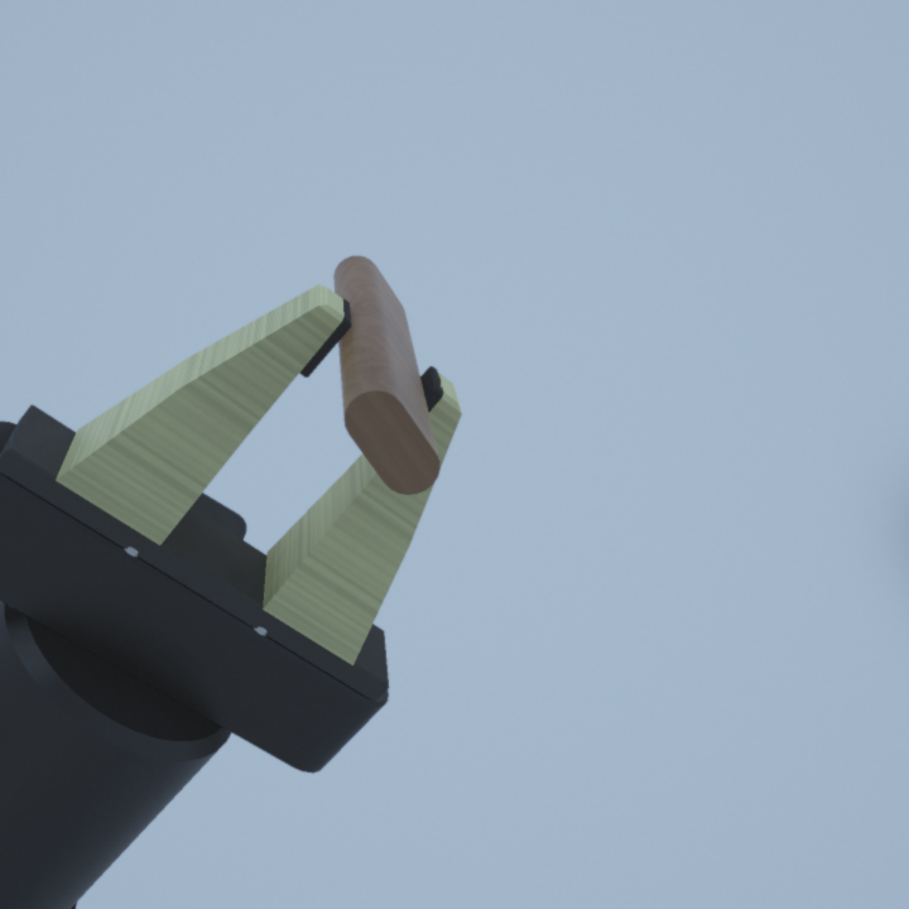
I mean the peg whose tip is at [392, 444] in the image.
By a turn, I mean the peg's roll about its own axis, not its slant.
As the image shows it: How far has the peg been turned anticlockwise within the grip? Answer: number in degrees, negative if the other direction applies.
-18
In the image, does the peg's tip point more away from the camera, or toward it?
toward
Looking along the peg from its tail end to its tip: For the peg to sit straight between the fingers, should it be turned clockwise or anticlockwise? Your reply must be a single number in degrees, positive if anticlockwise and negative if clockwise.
-18
